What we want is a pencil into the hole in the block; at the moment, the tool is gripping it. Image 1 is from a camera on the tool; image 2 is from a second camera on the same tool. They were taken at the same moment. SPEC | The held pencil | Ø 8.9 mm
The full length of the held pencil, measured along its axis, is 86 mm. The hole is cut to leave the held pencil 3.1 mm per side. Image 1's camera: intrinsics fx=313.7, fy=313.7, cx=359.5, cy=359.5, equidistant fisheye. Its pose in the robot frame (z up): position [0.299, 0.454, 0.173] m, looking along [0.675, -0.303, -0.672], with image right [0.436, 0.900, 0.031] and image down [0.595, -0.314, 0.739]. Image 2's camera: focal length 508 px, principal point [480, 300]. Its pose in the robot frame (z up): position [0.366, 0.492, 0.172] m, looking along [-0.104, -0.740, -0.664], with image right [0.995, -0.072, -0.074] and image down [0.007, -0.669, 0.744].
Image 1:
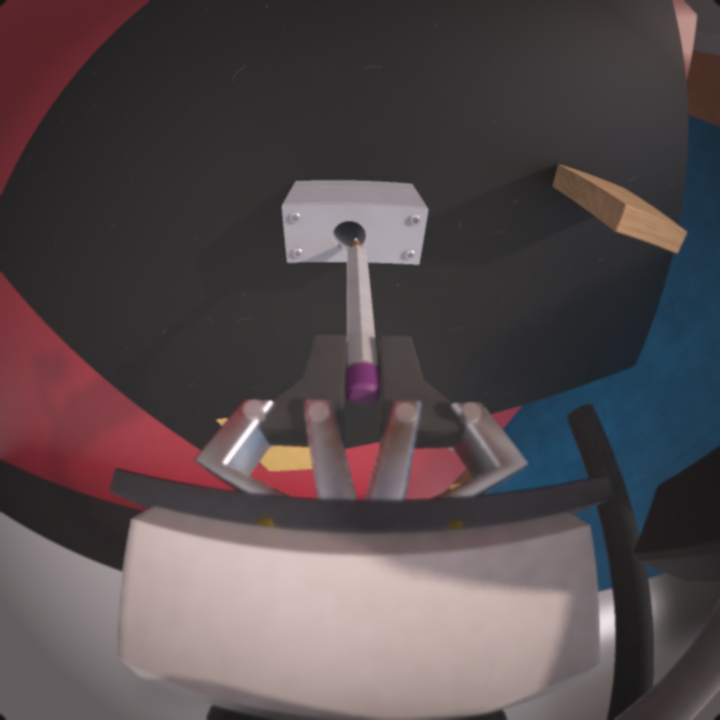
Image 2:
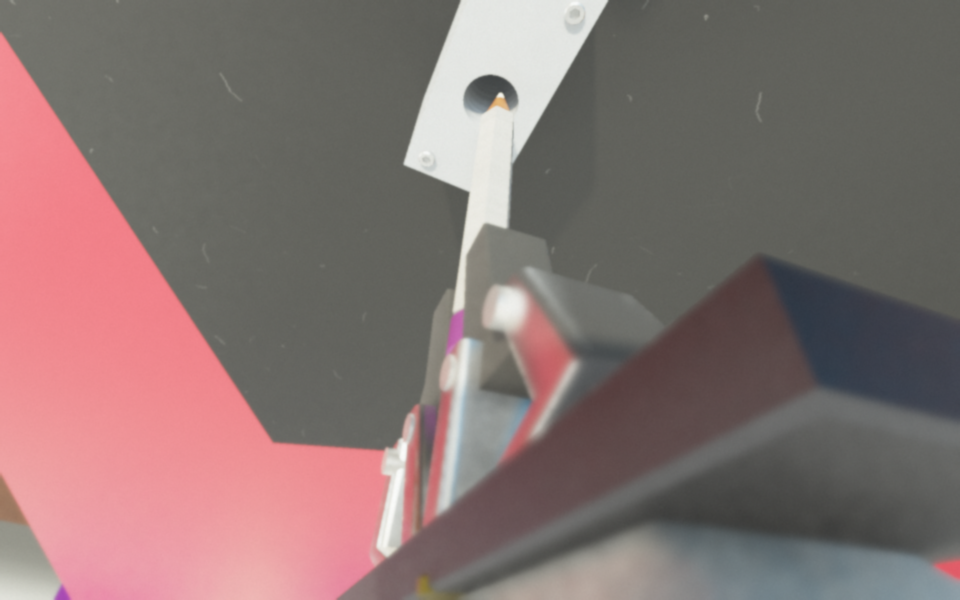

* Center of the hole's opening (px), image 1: [349, 236]
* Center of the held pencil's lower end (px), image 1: [355, 239]
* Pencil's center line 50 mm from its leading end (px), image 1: [359, 306]
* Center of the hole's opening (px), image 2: [490, 102]
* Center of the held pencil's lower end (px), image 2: [500, 94]
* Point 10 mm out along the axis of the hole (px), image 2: [488, 121]
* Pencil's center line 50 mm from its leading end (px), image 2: [489, 213]
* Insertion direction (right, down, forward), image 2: [0.07, -0.74, 0.66]
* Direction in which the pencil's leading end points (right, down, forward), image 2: [0.07, -0.74, 0.66]
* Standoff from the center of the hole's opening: 0 mm
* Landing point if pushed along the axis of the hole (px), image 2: [500, 94]
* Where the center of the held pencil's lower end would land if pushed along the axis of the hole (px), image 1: [355, 239]
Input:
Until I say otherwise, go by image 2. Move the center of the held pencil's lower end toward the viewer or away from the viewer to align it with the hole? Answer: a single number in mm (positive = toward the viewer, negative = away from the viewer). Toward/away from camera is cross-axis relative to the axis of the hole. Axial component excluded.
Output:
-2
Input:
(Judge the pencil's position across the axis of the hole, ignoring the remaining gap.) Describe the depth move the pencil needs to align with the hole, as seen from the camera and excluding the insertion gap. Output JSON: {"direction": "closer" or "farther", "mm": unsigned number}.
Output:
{"direction": "farther", "mm": 2}
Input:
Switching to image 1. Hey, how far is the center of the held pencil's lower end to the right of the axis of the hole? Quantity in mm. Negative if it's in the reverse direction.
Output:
3
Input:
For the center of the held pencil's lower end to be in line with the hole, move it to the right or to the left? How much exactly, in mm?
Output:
Left, 3 mm
